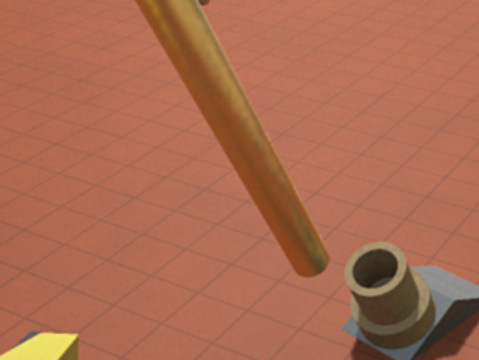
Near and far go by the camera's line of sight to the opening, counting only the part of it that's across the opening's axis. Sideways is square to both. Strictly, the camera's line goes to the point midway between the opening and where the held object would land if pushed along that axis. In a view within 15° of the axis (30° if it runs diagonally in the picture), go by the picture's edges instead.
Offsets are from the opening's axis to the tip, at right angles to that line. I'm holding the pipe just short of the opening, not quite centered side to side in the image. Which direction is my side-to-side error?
Leftward.
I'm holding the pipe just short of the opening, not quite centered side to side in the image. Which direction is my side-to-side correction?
Rightward.
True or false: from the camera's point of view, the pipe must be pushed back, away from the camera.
False
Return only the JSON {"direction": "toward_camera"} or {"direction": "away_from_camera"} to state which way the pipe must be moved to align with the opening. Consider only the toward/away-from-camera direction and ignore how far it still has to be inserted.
{"direction": "toward_camera"}
